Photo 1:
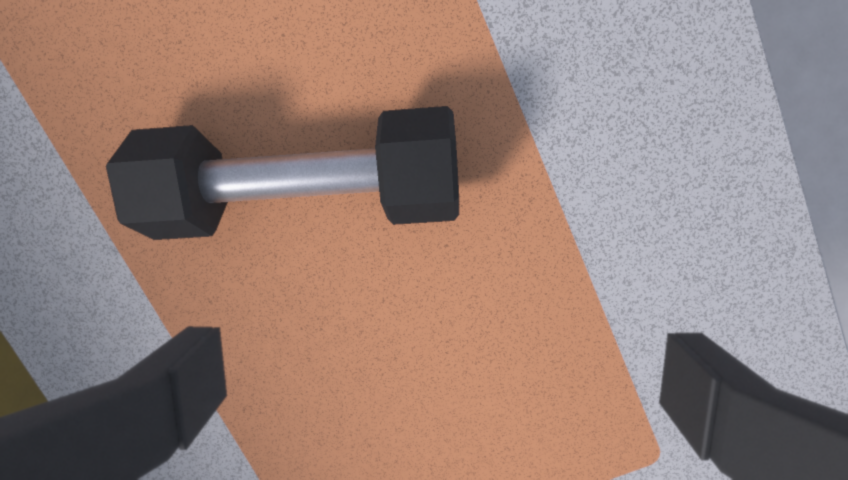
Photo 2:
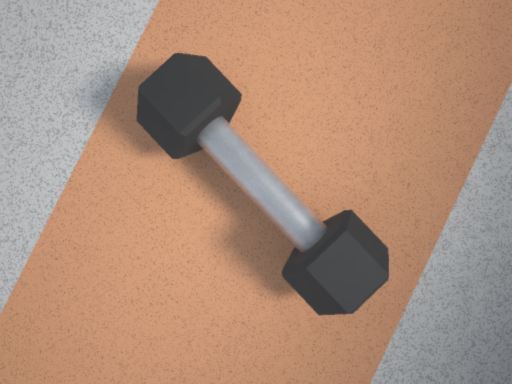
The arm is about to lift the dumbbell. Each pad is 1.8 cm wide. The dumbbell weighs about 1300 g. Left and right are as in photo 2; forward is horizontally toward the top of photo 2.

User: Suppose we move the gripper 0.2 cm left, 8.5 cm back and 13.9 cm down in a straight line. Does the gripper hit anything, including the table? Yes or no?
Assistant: No
